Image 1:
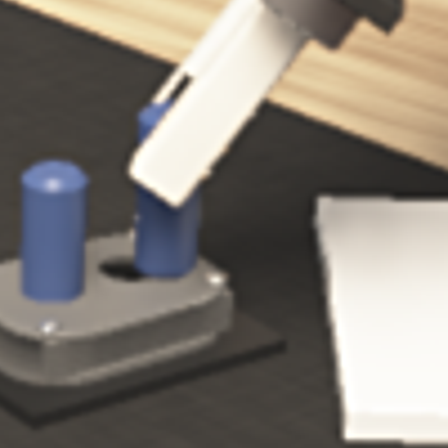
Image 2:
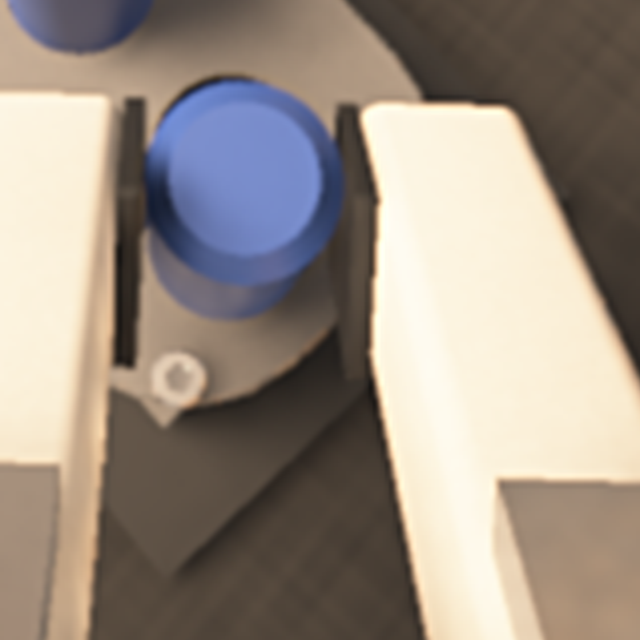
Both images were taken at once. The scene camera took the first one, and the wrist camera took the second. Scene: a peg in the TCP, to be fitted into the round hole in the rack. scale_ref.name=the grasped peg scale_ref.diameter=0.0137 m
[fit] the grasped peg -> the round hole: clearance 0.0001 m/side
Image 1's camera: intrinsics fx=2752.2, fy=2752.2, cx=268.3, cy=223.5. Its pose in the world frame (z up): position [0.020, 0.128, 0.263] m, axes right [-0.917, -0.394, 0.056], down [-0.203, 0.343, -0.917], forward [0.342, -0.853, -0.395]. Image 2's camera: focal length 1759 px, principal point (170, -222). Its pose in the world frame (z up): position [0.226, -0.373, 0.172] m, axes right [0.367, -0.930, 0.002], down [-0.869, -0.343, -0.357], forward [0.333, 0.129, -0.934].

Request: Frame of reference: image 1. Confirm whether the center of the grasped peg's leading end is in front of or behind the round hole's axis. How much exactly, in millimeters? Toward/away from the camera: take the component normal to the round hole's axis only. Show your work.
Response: Tip at (164, 270), round hole at (129, 268)
Gap along the axis ≈ 0.2 mm
Pushed straight in, it lands at (164, 271)
Its miss has a component of 1.8 px toward the viewer
Scale that way ≈ 1.89 px/mm
Offset = 1.8 / 1.89 = 1.0 mm
=> In front, 1.0 mm
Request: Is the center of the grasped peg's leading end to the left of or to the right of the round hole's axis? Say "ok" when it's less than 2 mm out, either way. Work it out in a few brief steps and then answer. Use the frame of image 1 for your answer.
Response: Tip at (164, 270), round hole at (129, 268)
Gap along the axis ≈ 0.2 mm
Pushed straight in, it lands at (164, 271)
Its miss has a component of 34.9 px to the right
Scale that way ≈ 4.59 px/mm
Offset = 34.9 / 4.59 = 7.6 mm
=> Right
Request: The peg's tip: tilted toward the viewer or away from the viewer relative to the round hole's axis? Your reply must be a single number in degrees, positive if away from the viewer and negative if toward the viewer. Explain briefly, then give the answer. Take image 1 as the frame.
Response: If it were straight, the peg would be seen about 66° from end-on
It's seen about 66° from end-on
Its top leans 66 - 66 = 0°
=> 0
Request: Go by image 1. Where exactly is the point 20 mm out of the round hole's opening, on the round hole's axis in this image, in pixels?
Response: (133, 183)
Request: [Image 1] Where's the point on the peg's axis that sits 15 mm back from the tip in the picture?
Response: (167, 207)
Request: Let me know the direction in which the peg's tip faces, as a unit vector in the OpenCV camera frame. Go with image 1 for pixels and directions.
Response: [-0.06, 0.92, 0.39]
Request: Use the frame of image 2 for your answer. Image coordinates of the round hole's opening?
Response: (230, 152)
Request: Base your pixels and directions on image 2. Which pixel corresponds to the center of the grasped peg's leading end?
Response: (225, 240)
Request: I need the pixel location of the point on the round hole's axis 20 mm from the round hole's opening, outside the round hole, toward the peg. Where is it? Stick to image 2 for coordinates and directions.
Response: (239, 111)
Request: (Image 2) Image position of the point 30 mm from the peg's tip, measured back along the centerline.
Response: (239, 193)
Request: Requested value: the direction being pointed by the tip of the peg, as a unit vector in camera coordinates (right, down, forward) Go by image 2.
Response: [-0.01, 0.36, 0.93]
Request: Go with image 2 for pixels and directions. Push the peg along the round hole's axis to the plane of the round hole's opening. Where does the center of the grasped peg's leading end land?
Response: (225, 240)
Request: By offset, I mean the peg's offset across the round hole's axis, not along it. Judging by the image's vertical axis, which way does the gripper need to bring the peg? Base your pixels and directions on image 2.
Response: Up
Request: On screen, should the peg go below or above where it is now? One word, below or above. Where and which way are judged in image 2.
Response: above
